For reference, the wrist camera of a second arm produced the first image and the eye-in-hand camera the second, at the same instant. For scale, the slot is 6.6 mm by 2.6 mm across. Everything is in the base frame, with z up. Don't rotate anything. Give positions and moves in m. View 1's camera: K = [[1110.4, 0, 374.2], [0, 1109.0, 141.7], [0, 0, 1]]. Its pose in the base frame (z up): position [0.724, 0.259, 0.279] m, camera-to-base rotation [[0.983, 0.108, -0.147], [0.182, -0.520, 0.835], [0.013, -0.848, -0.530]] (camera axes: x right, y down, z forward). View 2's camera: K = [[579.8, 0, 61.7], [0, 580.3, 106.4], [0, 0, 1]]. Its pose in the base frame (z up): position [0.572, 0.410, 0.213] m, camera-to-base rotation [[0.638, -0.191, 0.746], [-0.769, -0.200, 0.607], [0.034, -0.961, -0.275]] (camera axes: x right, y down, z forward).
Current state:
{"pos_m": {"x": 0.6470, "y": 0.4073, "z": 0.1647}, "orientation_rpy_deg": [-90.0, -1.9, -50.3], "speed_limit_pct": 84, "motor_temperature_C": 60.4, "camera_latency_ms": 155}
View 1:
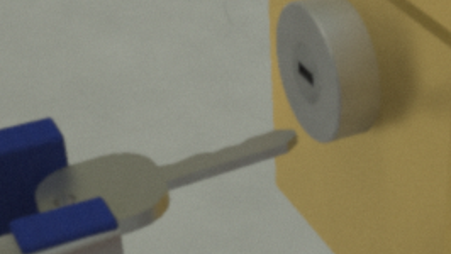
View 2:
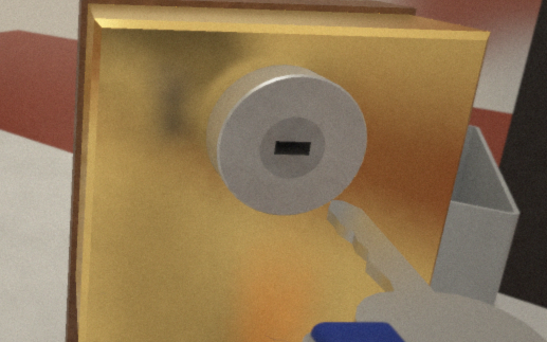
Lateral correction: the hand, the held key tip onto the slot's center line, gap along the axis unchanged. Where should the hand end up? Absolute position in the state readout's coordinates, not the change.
{"x": 0.6426, "y": 0.4126, "z": 0.1734}

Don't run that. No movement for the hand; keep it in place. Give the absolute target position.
{"x": 0.6470, "y": 0.4073, "z": 0.1647}
